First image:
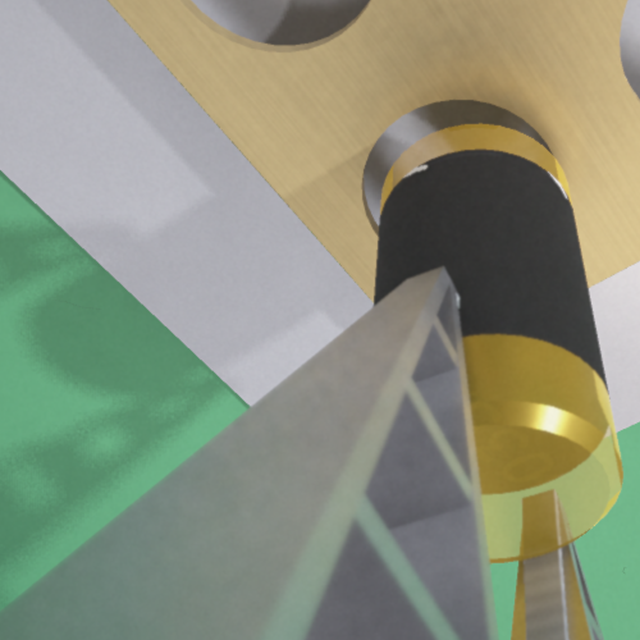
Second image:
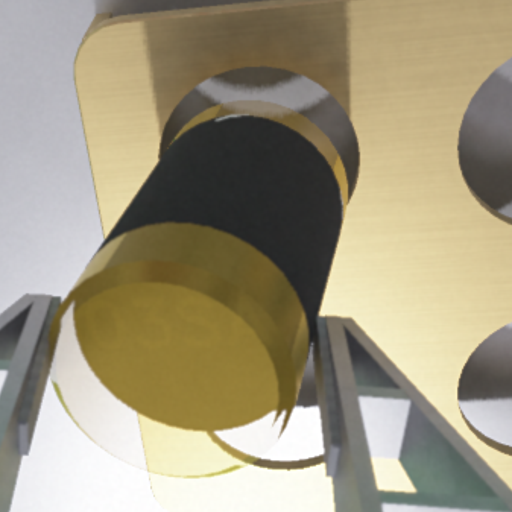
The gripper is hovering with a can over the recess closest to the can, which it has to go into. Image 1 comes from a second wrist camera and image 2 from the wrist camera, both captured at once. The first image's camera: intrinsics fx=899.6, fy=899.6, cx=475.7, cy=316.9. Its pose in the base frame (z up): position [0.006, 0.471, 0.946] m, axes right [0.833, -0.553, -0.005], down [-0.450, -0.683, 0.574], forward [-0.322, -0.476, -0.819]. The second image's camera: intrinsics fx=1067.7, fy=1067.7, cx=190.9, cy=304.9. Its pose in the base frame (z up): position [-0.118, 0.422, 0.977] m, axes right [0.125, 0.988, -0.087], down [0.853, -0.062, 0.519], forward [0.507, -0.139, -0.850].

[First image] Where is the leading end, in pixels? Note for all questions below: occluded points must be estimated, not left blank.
(475, 199)
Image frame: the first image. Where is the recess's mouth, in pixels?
(461, 194)
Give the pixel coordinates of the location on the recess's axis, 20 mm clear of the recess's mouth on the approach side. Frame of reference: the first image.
(459, 250)
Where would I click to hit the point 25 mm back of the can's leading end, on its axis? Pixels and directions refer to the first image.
(480, 291)
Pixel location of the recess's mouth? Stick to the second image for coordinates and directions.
(258, 163)
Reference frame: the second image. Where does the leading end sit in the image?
(255, 186)
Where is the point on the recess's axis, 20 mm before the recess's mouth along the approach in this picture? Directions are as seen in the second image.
(254, 212)
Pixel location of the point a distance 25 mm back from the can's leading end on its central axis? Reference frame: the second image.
(227, 247)
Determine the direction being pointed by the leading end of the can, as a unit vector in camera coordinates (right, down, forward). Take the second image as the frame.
[0.23, -0.49, 0.84]
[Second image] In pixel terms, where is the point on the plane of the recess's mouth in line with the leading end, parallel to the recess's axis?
(256, 177)
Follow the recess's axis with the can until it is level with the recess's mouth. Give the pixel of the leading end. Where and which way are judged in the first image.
(475, 190)
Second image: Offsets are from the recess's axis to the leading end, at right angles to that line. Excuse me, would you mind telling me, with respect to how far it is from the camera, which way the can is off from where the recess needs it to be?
Too far from the camera
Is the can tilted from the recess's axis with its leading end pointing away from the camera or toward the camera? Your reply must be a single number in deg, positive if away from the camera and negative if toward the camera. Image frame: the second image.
1
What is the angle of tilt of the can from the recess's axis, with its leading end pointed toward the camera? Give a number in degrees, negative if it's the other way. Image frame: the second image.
-1
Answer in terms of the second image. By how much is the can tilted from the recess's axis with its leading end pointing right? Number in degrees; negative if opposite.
8
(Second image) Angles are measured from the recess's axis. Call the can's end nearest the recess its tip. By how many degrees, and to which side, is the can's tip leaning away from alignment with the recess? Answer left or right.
8 degrees, right
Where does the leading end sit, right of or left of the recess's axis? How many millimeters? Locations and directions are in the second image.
0.2 mm left
